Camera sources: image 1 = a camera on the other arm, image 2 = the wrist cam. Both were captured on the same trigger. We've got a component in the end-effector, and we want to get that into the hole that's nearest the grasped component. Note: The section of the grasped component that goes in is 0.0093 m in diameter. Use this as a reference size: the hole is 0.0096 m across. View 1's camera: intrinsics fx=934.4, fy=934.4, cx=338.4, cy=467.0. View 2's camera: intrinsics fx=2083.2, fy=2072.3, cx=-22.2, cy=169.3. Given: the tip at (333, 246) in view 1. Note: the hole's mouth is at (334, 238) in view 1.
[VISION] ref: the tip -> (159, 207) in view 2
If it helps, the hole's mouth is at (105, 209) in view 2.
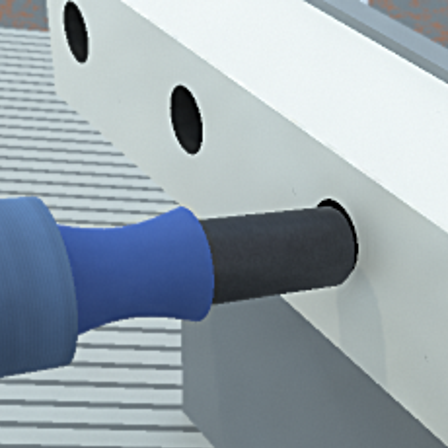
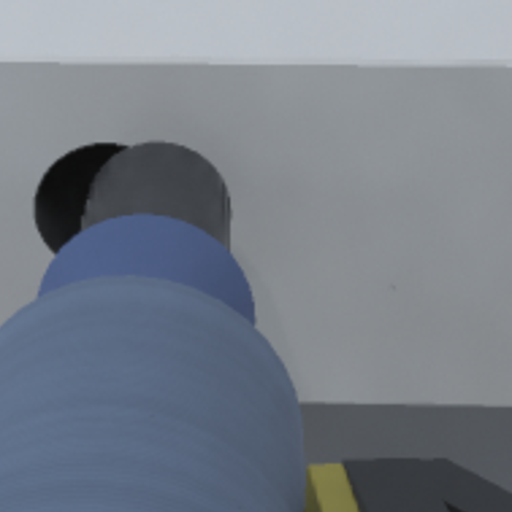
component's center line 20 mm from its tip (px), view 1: (180, 266)
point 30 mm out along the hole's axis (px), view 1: (111, 299)
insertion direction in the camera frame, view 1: [0.80, -0.34, 0.49]
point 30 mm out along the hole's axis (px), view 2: (108, 440)
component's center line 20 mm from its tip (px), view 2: (144, 323)
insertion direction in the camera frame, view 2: [0.05, -0.40, 0.92]
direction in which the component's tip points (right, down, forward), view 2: [0.12, -0.31, 0.94]
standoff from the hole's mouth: 2.8 mm
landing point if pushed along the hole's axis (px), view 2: (157, 190)
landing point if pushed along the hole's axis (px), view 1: (352, 241)

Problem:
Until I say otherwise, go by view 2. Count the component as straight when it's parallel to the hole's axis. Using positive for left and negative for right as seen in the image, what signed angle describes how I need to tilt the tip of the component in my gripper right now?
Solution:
4°

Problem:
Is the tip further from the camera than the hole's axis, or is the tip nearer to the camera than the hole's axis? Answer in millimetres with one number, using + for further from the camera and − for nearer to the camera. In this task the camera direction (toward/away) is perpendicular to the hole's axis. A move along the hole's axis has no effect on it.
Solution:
-1.2

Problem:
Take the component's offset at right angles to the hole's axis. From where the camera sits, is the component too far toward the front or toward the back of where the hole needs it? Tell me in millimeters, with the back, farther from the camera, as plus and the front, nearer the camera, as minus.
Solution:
-1.2 mm

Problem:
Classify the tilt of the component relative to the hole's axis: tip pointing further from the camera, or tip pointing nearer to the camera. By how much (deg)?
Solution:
5° further

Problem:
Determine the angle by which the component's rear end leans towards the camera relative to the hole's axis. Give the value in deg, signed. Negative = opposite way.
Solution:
+5

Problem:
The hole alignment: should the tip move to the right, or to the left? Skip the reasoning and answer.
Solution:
left
